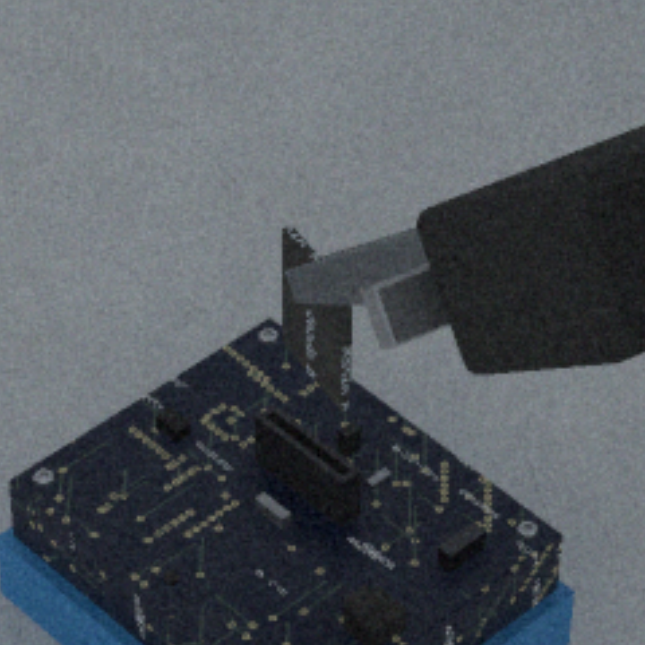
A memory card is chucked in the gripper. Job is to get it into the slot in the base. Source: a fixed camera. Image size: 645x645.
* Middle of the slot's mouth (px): (307, 443)
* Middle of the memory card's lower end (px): (315, 375)
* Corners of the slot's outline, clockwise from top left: (265, 416), (273, 410), (351, 470), (342, 476)
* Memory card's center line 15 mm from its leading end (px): (316, 322)
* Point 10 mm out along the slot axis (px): (308, 410)
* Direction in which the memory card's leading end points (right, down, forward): [-0.04, 0.70, 0.71]
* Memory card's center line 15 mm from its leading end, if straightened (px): (316, 322)
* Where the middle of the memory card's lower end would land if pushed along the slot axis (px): (313, 462)
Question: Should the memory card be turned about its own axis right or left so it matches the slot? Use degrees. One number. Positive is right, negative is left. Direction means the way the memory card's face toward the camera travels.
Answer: 13
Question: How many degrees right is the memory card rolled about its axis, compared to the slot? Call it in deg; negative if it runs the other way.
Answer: -13
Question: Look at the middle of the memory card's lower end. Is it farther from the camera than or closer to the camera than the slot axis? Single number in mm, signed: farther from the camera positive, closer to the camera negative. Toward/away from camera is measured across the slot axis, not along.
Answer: -6
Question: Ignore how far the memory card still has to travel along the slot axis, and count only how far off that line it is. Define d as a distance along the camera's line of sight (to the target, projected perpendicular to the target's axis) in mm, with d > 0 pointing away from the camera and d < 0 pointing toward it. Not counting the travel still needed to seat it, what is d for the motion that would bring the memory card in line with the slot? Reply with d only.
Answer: 6
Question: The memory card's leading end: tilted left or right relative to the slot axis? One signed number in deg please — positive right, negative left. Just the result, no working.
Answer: 0
